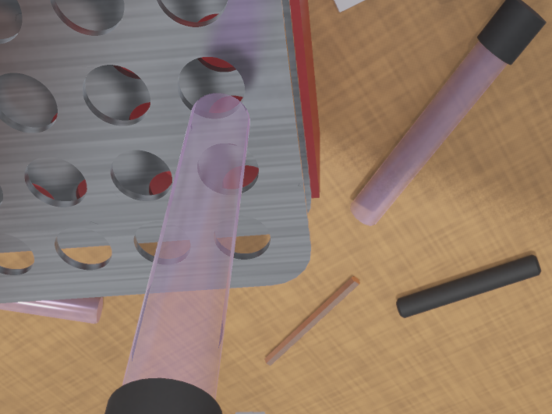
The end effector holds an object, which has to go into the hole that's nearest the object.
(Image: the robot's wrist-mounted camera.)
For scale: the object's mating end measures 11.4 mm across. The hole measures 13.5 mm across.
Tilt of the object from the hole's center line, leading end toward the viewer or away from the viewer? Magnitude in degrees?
0.4° away
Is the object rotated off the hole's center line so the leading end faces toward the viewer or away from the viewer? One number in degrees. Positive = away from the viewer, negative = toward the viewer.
0.4
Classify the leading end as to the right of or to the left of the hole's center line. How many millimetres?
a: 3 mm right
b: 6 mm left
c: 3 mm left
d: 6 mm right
a
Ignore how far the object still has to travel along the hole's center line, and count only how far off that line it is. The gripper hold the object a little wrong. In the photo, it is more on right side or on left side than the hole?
Right side
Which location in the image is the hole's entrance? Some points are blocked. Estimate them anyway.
(211, 88)
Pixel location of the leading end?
(220, 117)
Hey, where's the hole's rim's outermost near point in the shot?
(217, 57)
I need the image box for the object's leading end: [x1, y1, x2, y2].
[194, 93, 247, 141]
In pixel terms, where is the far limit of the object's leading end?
(216, 140)
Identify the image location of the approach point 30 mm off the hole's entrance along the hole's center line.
(192, 173)
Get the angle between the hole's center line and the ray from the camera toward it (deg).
28.4
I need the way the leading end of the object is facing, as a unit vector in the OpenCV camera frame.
[-0.01, -0.69, 0.73]
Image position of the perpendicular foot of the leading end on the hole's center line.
(206, 112)
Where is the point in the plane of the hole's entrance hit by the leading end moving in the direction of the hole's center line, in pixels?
(225, 94)
